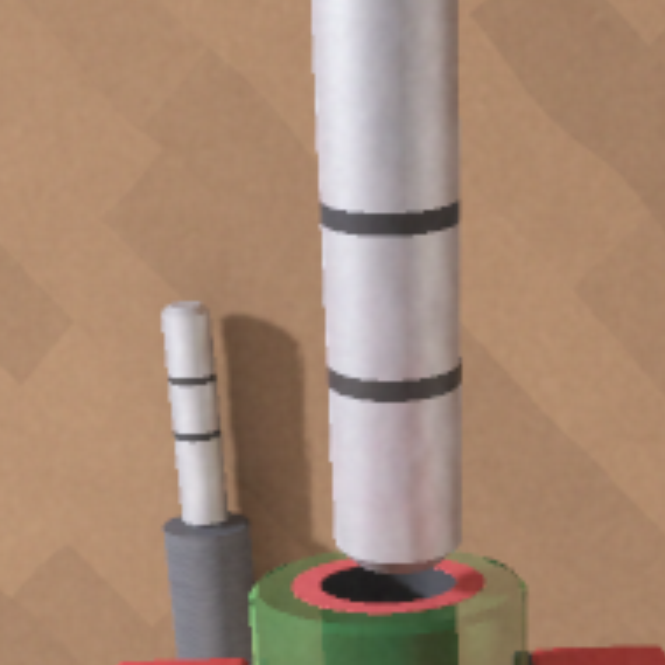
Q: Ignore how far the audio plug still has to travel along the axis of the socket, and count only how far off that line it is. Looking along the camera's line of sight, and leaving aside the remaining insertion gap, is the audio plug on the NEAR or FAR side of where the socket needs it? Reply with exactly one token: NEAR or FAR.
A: NEAR
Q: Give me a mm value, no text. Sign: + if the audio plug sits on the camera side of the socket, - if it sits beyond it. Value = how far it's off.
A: 1
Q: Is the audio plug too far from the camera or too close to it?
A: Too close to the camera, by 1 mm.
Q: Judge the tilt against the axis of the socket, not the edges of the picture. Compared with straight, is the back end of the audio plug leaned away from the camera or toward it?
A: Toward the camera
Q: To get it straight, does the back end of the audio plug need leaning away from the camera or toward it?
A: Away from the camera
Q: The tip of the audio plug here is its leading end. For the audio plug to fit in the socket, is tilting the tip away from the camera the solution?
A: No
